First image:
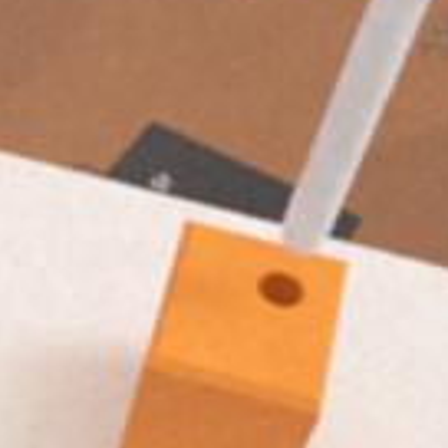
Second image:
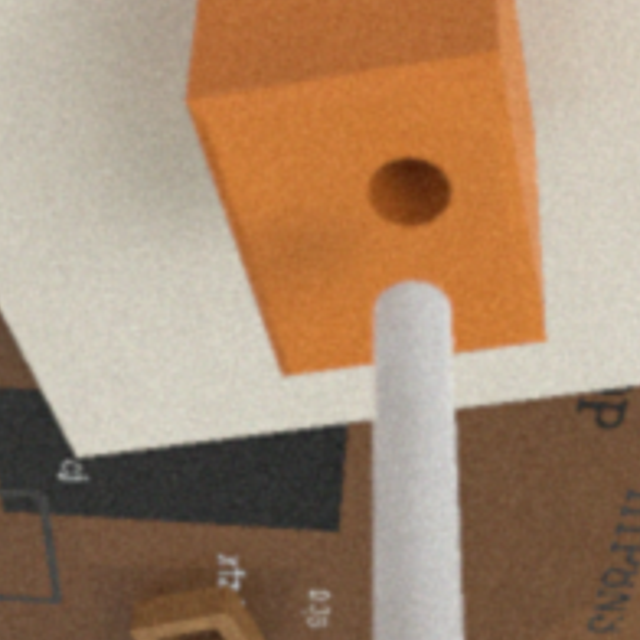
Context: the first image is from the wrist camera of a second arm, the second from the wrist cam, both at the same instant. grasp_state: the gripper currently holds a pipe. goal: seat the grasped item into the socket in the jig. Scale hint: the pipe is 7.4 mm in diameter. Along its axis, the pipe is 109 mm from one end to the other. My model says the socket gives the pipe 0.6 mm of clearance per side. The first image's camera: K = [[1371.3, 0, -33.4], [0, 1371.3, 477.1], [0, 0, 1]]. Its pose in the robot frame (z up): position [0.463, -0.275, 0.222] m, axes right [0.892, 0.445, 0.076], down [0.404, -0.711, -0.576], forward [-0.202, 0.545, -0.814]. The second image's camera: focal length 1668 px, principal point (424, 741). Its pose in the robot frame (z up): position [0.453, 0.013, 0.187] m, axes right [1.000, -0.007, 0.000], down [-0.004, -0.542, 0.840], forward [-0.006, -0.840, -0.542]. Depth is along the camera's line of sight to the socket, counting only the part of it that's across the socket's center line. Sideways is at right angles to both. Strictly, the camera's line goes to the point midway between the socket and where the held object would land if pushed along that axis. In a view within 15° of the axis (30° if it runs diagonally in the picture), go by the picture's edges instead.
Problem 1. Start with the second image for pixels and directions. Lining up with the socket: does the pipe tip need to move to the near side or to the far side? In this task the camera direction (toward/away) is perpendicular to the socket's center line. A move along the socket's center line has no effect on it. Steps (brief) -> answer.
The second image: tip at (412, 311), socket at (409, 192)
The first image: tip at (301, 238), socket at (280, 289)
Let g be the gap along the axis, d the offset away from the second image's camera, and s the offset to the right in the second image
s ≈ 0.4 mm
In the second image it looks 10.9 mm out along the axis: 0.63 g + 0.78 d = 10.9
In the first image it looks 8.8 mm out along the axis: 0.72 g - 0.69 d - 0.06 s = 8.8
Solving: g = 14.5 mm, d = 2.3 mm
Answer: near side

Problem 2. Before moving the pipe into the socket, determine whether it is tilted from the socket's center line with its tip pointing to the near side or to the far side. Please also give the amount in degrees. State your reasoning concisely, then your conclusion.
Tip at (412, 311)
30 mm back along its center line: (416, 546)
If it were straight, that would be at (410, 554)
The difference has a component of 7.3 px to the near side
At about 7.38 px/mm, that's 7.3 / 7.38 = 1.0 mm
Its back end leans asin(1.0 / 30) = 2° that way, so its tip points to the far side
Answer: 2 degrees to the far side

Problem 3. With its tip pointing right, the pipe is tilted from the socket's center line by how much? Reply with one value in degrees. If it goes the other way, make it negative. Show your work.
Tip at (412, 311)
30 mm back along its center line: (416, 546)
If it were straight, that would be at (410, 554)
The difference has a component of 5.7 px right
At about 11.56 px/mm, that's 5.7 / 11.56 = 0.5 mm
Its back end leans asin(0.5 / 30) = 1° that way, so its tip points left
Answer: -1
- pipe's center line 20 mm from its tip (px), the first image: (340, 143)
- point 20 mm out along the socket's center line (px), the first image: (313, 204)
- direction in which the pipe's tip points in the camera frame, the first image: [-0.11, 0.59, 0.80]
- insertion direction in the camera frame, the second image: [0.00, -0.84, 0.54]
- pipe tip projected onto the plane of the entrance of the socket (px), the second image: (412, 211)
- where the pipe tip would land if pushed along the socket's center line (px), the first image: (278, 298)
